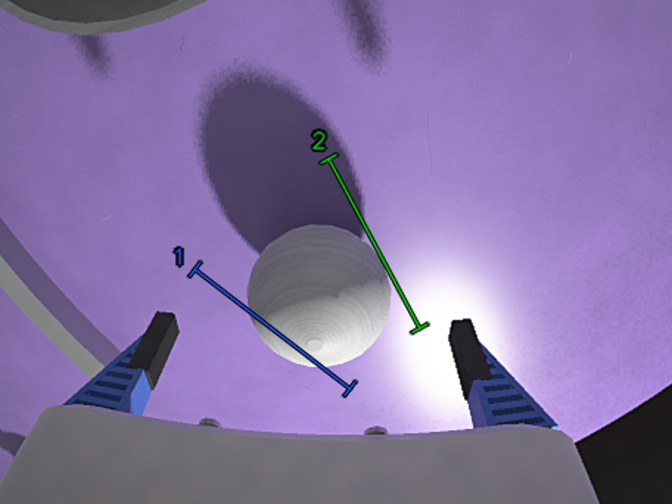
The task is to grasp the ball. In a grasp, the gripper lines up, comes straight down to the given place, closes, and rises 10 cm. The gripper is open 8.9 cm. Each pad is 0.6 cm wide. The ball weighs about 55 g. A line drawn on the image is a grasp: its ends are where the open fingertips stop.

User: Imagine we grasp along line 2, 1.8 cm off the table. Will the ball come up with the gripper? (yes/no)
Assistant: no
